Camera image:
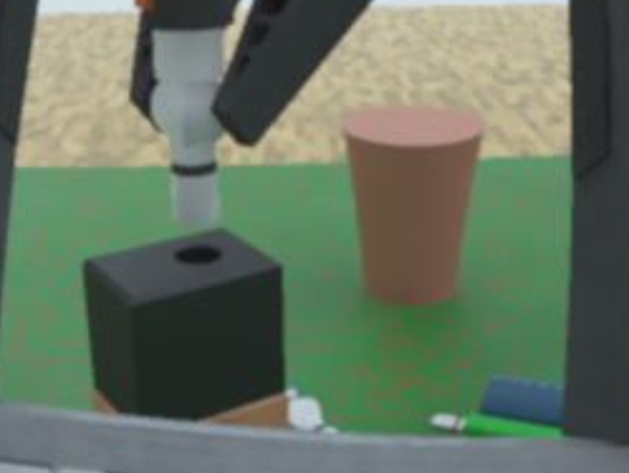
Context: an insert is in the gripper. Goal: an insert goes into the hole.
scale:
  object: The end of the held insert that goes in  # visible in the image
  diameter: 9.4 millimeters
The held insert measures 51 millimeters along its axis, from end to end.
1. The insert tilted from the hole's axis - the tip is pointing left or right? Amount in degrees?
0.0°
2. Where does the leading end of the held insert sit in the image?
(196, 218)
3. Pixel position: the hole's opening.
(198, 254)
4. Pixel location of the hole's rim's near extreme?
(198, 263)
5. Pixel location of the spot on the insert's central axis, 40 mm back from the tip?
(188, 28)
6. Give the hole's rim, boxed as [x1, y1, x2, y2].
[174, 245, 221, 263]
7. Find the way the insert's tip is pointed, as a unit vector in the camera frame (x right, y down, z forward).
[0.02, 0.98, 0.19]
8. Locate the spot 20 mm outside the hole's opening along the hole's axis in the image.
(193, 164)
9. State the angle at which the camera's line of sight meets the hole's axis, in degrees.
66.8°
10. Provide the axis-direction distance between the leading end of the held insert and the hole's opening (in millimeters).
8.0 mm
